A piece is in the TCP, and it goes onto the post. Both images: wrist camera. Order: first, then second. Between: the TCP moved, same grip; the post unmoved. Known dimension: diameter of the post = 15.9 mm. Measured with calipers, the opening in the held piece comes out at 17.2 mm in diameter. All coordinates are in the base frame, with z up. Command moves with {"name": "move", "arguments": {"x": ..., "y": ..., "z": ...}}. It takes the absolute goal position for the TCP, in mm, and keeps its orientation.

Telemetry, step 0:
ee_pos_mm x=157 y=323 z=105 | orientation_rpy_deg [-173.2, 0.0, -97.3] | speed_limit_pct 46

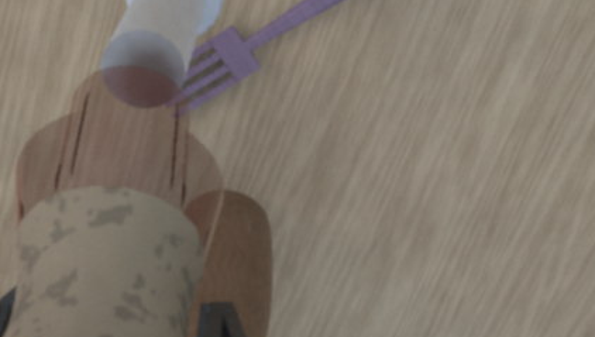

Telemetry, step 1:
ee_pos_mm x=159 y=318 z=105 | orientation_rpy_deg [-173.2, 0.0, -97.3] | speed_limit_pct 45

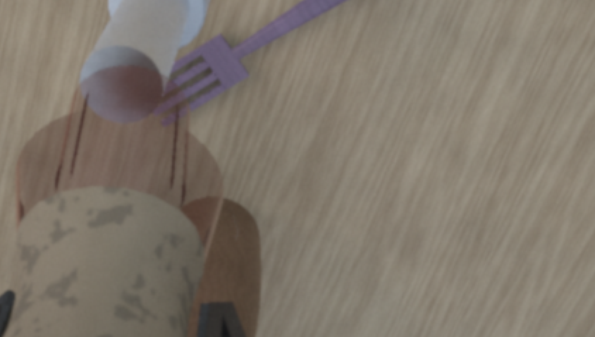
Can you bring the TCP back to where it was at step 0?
{"name": "move", "arguments": {"x": 157, "y": 323, "z": 105}}
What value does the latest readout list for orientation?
[-173.2, 0.0, -97.3]
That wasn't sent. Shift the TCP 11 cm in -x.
{"name": "move", "arguments": {"x": 49, "y": 318, "z": 105}}
